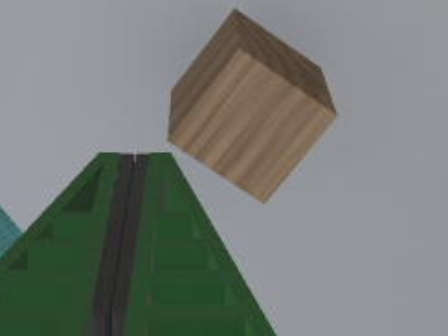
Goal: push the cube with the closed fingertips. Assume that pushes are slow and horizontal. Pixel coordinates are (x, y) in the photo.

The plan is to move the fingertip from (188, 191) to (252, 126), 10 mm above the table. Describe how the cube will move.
It slides, and turns counterclockwise by about 35° (seen from above).
